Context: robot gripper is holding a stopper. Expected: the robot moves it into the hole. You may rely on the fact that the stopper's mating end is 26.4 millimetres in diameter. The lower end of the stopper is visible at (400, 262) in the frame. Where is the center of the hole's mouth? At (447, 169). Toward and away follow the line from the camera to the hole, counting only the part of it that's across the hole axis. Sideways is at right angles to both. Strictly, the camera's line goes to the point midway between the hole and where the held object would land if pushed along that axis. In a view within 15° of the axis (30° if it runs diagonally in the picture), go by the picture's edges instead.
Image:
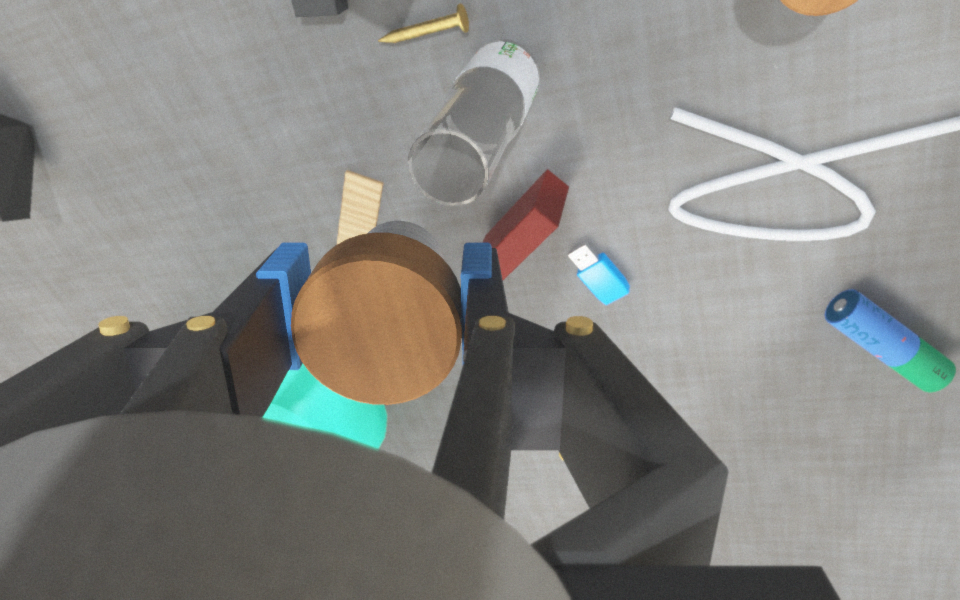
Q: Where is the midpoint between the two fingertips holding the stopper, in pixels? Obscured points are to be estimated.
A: (389, 289)

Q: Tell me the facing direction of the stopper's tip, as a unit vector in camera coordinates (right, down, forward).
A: [0.00, -0.43, 0.90]

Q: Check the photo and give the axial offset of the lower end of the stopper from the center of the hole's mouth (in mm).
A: 66.2 mm

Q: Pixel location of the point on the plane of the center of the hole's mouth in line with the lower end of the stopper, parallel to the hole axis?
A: (461, 159)

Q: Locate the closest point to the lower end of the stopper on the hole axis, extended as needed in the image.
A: (384, 272)

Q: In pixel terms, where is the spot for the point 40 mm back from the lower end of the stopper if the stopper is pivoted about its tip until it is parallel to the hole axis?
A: (343, 359)

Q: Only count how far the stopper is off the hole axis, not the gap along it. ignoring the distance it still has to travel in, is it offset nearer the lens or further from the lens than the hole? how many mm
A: nearer the lens, 6.3 mm

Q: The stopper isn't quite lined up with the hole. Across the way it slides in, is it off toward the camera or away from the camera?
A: toward

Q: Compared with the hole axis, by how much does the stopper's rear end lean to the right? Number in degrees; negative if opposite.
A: 4

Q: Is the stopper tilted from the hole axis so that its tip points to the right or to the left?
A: Left

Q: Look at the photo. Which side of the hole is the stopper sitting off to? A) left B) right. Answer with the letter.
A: B

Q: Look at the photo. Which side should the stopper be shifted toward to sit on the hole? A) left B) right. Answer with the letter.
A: A

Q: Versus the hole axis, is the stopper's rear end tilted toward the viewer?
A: Yes

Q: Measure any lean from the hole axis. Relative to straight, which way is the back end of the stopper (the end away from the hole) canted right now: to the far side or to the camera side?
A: Camera side
